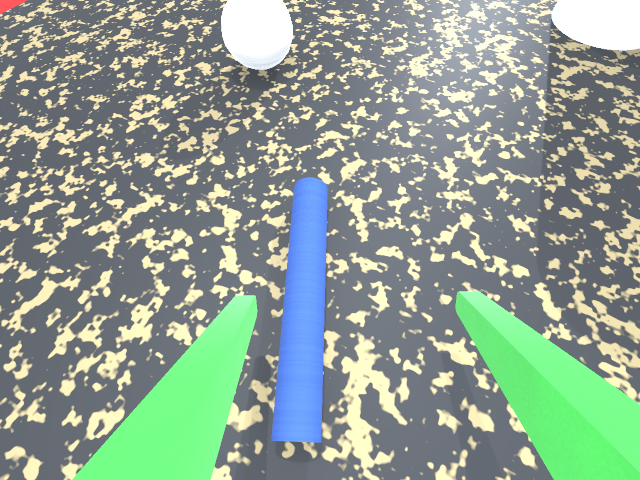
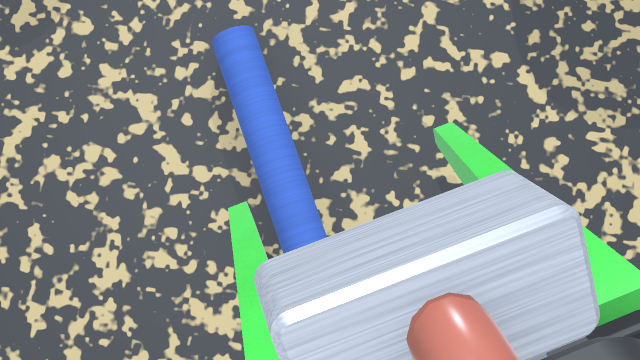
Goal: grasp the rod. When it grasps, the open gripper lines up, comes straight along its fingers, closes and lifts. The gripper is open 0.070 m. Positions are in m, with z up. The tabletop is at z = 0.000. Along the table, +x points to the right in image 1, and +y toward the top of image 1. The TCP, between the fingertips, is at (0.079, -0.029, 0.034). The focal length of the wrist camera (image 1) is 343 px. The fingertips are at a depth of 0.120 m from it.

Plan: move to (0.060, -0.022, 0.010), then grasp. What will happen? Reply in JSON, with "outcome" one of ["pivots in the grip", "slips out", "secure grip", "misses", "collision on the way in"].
{"outcome": "secure grip"}
